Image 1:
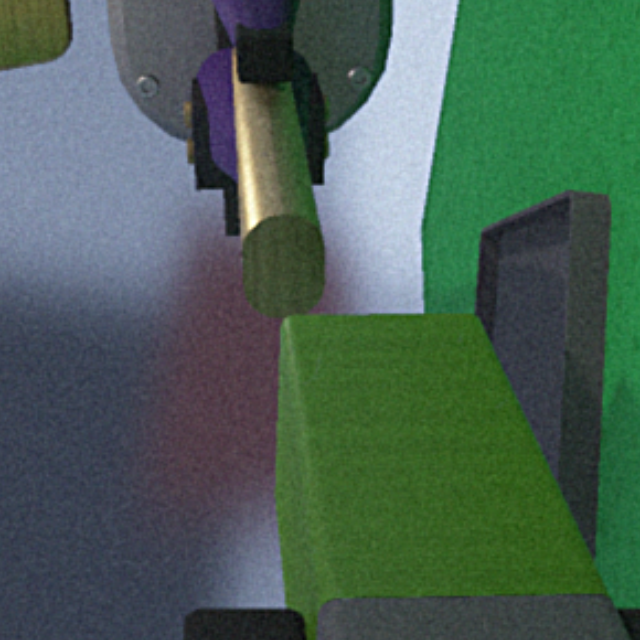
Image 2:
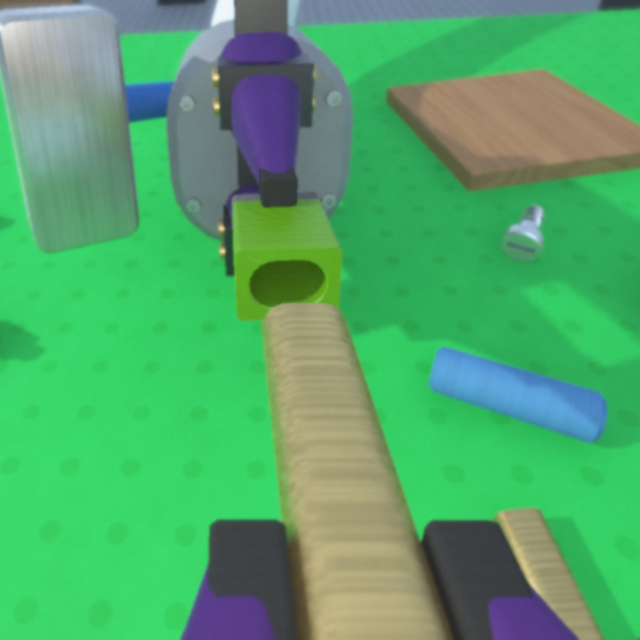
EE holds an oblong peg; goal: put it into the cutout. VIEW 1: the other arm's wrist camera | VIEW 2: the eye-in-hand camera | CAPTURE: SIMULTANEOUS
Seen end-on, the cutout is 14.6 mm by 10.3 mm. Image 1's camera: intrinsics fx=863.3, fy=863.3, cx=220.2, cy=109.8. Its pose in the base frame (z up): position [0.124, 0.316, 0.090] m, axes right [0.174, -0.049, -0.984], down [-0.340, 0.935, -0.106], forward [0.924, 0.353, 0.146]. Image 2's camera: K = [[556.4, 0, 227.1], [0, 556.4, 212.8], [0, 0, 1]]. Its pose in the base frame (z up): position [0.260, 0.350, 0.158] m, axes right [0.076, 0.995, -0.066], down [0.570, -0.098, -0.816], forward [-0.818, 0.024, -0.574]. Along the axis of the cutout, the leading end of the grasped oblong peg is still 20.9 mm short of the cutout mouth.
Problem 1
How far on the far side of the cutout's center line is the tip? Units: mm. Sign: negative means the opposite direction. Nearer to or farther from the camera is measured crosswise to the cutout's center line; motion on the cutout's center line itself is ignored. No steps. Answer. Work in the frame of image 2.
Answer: -5.4
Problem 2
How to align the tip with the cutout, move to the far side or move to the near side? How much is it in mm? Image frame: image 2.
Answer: 5.4 mm to the far side
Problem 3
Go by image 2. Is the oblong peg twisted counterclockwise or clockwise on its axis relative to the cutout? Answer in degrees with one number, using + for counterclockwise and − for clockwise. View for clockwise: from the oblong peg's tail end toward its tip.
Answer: -3
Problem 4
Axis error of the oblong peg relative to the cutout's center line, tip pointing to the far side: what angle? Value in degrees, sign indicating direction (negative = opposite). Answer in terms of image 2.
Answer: -1
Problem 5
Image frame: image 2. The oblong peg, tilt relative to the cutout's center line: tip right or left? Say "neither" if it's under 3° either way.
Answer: neither
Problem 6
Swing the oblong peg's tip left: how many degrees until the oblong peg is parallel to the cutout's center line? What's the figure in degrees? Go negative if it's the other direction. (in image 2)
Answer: +1
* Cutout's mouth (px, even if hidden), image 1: (372, 414)
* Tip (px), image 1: (283, 267)
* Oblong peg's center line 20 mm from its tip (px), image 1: (272, 175)
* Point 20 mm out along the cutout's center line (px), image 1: (337, 273)
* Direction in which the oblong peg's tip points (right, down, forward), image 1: [0.01, 0.41, -0.91]
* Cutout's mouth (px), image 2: (288, 285)
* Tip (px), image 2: (303, 326)
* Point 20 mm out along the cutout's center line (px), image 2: (302, 352)
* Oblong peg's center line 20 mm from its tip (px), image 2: (325, 427)
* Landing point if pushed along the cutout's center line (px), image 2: (288, 260)
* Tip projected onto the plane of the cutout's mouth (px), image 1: (305, 414)
